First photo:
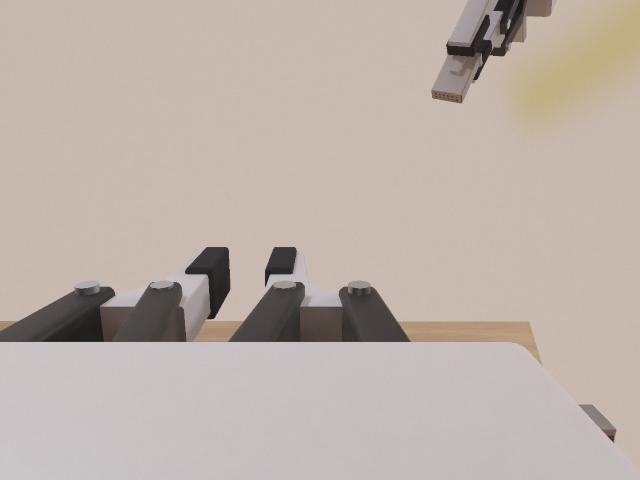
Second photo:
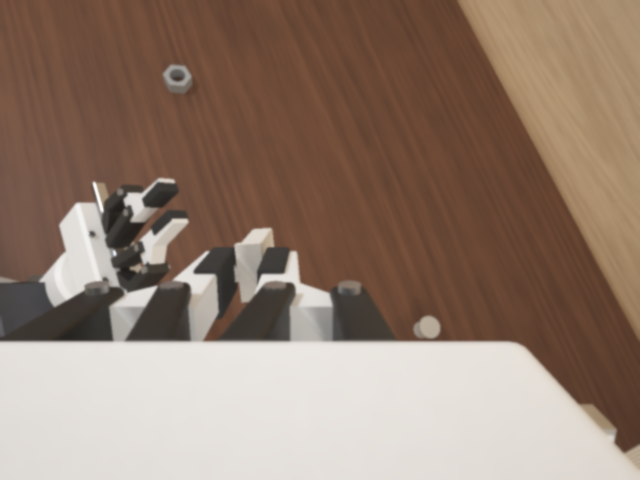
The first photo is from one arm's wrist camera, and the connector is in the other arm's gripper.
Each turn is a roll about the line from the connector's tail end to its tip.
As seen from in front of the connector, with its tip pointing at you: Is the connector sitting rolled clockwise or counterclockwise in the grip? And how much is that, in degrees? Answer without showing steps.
4.5° clockwise
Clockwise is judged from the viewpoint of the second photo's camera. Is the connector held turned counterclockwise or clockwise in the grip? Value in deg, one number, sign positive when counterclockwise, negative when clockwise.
4.5
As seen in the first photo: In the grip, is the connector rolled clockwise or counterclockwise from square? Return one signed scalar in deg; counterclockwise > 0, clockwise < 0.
-4.5
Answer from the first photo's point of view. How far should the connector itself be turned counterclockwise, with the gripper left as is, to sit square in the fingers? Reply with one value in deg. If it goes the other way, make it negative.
4.5
